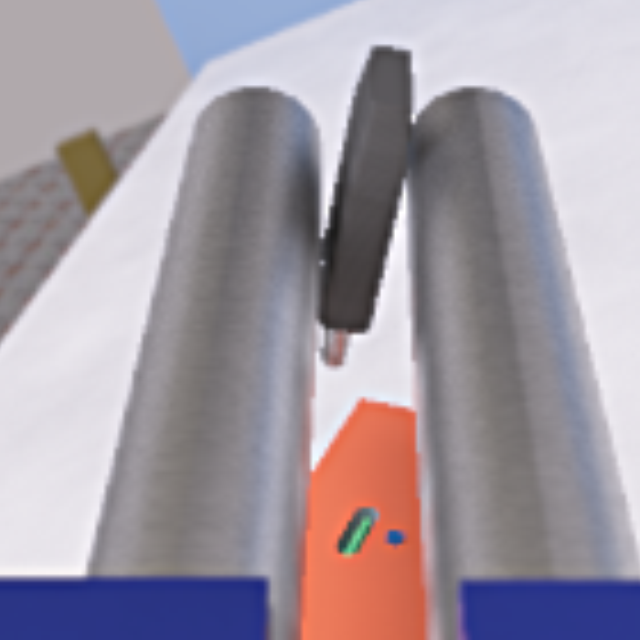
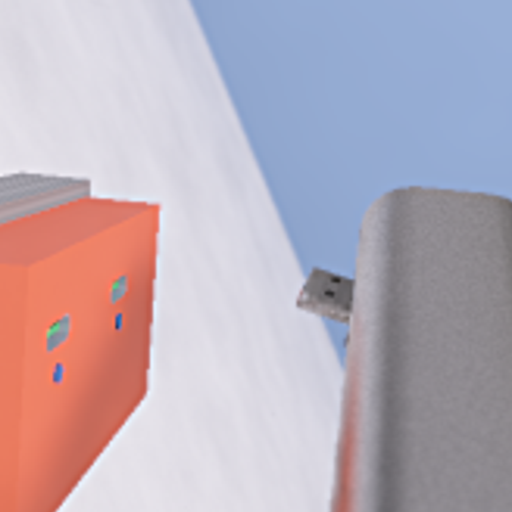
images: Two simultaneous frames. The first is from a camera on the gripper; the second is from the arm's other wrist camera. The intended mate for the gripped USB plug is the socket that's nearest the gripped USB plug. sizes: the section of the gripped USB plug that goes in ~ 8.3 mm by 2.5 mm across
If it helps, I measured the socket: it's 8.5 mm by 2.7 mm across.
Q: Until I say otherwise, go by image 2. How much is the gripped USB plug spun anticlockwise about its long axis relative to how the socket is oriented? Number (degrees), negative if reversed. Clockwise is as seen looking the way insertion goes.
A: 20
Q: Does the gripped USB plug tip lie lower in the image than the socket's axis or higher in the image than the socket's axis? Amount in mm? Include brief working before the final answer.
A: Tip at (304, 286), socket at (119, 288)
Gap along the axis ≈ 22.5 mm
Pushed straight in, it lands at (119, 268)
Its miss has a component of 19.7 px toward the top of the picture
Scale that way ≈ 8.16 px/mm
Offset = 19.7 / 8.16 = 2.4 mm
So: higher, 2.4 mm
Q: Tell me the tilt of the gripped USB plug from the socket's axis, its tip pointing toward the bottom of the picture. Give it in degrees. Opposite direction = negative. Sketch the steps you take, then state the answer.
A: Tip at (304, 286)
10 mm back along its center line: (382, 312)
If it were straight, that would be at (386, 294)
The difference has a component of 18.2 px toward the bottom of the picture
At about 8.15 px/mm, that's 18.2 / 8.15 = 2.2 mm
Its tail end leans asin(2.2 / 10) = 13° that way, so its tip points toward the top of the picture
So: -13
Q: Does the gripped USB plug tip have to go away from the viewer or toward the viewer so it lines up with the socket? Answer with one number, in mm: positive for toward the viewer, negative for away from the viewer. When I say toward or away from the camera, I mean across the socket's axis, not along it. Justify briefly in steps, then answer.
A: Image 2: tip at (304, 286), socket at (119, 288)
Image 1: tip at (333, 342), socket at (357, 530)
Let g be the gap along the axis, d the offset away from image 2's camera, and s the offset downward in image 2
s ≈ -2.4 mm
In image 2 it looks 21.9 mm out along the axis: 0.98 g + 0.2 d = 21.9
In image 1 it looks -2.5 mm across the axis (right is positive): 0.5 d + 0.87 s = -2.5
Solving: g = 22.5 mm, d = -0.8 mm
So: -0.8
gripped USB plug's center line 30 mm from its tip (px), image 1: (387, 94)
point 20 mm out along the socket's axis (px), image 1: (358, 366)
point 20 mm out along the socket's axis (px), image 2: (282, 304)
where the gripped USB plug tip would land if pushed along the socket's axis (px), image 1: (333, 527)
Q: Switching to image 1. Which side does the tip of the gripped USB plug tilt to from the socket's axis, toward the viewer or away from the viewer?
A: away
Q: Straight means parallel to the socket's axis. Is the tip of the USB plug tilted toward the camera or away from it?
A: away
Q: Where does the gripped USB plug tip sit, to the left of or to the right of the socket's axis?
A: left
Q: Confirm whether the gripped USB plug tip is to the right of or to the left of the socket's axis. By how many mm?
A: left, 2.5 mm
